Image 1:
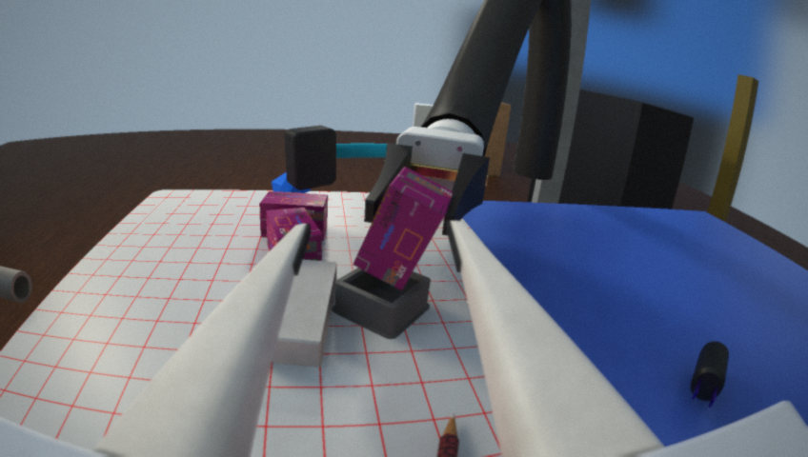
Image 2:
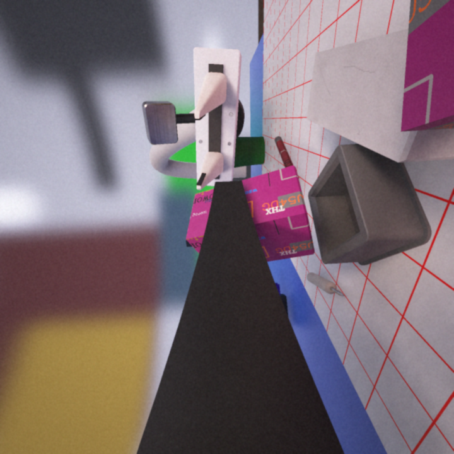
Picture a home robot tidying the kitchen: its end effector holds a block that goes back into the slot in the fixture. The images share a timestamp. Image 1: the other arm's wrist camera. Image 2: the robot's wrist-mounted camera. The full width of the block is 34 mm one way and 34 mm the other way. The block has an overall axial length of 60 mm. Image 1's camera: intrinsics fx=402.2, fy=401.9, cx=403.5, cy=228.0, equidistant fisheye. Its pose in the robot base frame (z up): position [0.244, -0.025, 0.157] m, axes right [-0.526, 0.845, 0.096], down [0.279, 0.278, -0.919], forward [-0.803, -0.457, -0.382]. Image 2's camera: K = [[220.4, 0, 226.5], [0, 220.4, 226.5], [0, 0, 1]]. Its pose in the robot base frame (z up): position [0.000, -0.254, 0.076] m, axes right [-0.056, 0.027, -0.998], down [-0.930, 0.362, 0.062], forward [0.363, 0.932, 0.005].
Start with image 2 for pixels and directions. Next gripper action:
Tilt the block's tail end 10 degrees toward the top of the picture and 18 degrees to the near side, pivoting on its leading end. Twist it 19 degrees clockwise, as seen from its tail end. Shift the block 1.3 mm toward the bottom of the picture and 0.6 mm to the near side. Then guide it straight in.

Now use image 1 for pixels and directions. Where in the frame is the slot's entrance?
(384, 280)

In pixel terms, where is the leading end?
(384, 264)

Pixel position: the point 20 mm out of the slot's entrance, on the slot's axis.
(386, 253)

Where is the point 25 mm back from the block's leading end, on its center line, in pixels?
(399, 235)

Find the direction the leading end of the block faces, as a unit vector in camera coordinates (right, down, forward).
[-0.40, 0.77, 0.50]

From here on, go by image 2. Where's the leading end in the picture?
(305, 209)

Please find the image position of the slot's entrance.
(330, 210)

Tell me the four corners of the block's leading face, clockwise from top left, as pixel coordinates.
(295, 167), (307, 212), (314, 251), (304, 208)

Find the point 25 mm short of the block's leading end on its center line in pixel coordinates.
(259, 220)

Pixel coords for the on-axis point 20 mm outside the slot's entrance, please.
(291, 213)

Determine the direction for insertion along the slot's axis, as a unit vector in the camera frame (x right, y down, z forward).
[1.00, -0.06, -0.01]

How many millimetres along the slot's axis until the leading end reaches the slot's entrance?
12.5 mm

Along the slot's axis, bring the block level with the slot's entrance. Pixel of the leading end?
(329, 208)

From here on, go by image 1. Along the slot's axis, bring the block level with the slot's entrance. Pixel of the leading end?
(383, 281)

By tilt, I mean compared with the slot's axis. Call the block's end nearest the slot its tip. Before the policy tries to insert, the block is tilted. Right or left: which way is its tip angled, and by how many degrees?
Left, 18 degrees
